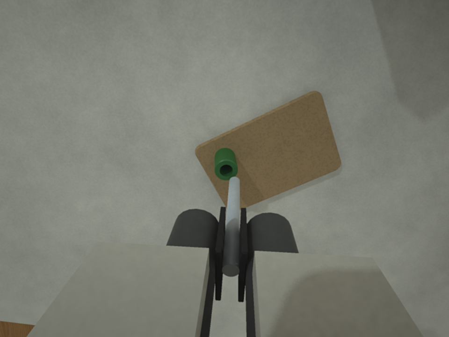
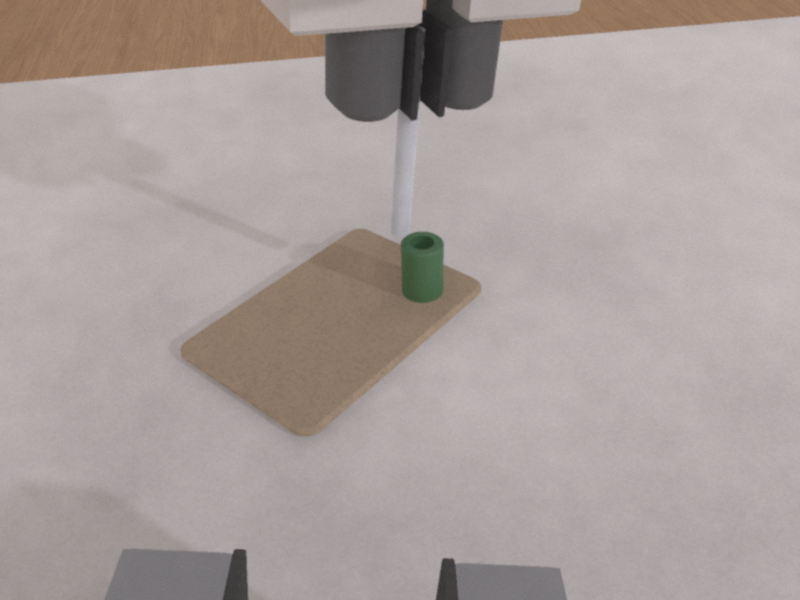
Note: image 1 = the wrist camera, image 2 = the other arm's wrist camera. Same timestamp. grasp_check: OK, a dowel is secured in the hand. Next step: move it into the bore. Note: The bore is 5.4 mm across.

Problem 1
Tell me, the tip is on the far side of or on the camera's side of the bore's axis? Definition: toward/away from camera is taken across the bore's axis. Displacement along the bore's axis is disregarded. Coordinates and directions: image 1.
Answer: far side

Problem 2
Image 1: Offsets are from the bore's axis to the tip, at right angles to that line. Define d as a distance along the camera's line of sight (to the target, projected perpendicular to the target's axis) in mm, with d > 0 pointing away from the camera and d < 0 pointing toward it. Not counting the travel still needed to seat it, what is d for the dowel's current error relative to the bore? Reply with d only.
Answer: 4.7

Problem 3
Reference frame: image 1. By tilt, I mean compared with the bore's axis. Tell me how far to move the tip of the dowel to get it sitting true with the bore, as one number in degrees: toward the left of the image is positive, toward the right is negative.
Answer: 5°

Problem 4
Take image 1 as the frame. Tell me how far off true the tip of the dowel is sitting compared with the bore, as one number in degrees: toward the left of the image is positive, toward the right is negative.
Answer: -5°

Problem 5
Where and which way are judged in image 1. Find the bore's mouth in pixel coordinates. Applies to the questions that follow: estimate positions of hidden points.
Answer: (226, 170)

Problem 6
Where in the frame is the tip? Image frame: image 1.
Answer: (234, 181)

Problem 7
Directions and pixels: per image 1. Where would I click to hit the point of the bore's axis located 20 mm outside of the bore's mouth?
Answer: (228, 197)

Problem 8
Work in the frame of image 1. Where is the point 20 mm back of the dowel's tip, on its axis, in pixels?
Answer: (233, 210)

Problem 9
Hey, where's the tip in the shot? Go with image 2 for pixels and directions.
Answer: (399, 231)

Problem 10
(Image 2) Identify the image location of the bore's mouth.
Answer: (422, 242)

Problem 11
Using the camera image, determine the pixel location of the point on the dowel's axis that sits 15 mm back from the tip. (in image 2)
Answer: (404, 170)

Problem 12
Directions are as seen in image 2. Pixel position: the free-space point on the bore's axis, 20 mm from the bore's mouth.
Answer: (421, 161)

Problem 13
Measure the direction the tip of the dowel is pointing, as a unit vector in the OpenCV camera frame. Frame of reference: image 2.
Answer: [-0.06, 0.80, 0.60]

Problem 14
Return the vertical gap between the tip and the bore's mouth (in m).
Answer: 0.0013

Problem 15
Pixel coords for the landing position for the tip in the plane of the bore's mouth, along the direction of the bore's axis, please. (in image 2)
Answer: (400, 236)

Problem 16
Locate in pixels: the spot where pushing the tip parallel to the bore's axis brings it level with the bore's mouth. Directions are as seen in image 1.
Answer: (234, 179)

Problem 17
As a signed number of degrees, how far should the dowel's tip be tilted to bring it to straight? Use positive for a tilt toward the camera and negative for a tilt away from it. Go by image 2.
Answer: -3°

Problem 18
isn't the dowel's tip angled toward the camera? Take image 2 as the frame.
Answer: yes
